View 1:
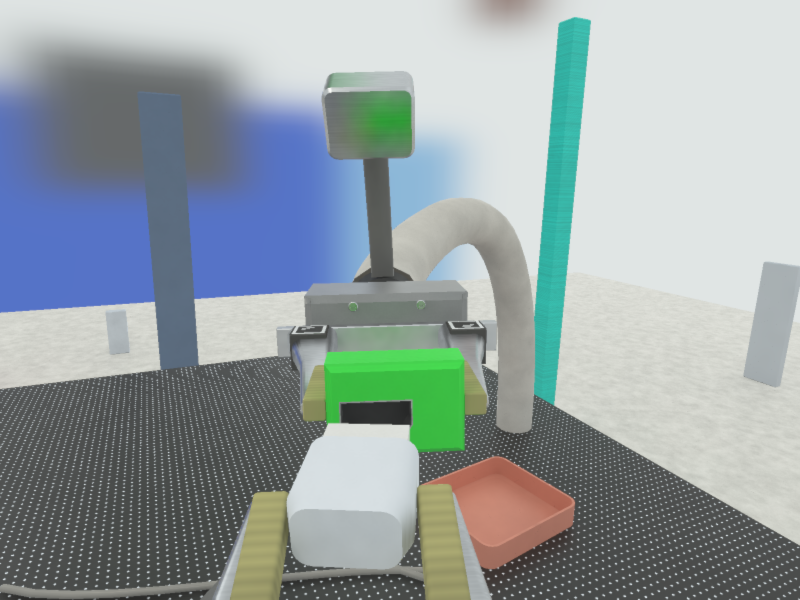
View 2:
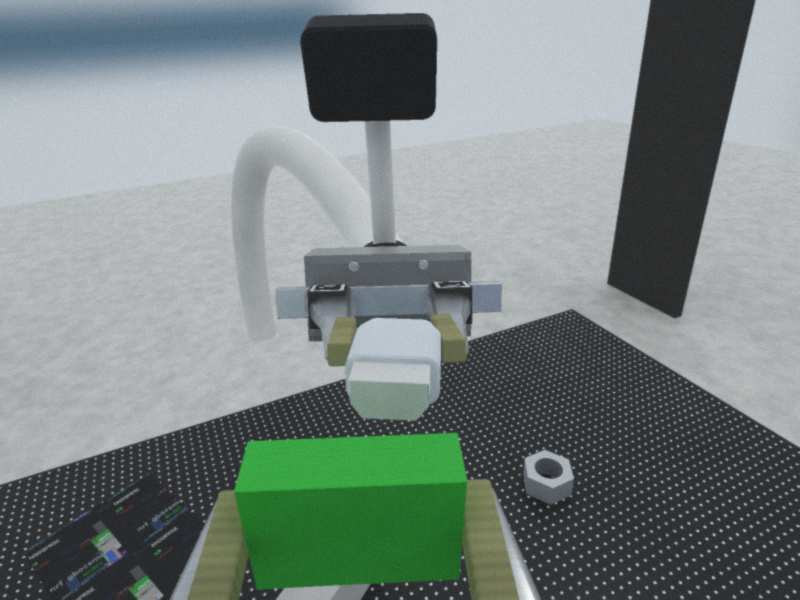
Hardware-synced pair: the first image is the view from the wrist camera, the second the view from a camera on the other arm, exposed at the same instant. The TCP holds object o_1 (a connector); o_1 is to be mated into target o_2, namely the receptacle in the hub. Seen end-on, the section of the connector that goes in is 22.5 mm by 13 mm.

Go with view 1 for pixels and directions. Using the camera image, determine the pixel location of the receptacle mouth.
[376, 421]
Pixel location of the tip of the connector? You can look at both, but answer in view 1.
[369, 444]
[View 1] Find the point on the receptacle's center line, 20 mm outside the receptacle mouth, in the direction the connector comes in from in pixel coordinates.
[376, 450]
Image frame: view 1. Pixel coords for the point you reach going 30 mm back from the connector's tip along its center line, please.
[351, 516]
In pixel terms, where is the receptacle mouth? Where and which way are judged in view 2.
[384, 488]
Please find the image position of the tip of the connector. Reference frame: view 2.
[388, 401]
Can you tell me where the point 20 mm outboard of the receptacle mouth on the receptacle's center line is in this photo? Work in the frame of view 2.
[382, 430]
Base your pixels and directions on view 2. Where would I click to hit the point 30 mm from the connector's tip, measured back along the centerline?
[398, 347]
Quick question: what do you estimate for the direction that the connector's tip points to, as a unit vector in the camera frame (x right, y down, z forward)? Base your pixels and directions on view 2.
[-0.08, 0.42, -0.90]
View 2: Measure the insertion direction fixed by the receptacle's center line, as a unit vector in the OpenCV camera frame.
[0.05, 0.50, -0.87]
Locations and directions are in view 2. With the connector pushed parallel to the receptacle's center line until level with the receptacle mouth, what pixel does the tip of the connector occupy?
[392, 474]
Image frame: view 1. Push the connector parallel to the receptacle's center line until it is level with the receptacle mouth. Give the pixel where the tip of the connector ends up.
[370, 407]
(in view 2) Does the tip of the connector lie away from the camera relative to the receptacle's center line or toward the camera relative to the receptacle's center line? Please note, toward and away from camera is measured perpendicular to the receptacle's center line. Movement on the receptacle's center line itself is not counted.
Toward
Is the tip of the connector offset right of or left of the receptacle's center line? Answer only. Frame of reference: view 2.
Right
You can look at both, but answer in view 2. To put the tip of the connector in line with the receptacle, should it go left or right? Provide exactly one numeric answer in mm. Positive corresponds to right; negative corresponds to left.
-2
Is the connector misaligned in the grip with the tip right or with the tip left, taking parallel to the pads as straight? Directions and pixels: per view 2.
Left
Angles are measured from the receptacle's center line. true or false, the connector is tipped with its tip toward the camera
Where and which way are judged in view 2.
true
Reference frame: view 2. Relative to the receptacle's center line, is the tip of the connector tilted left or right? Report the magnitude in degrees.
Left, 8°
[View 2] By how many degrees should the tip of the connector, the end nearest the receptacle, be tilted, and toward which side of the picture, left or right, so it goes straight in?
8° to the right
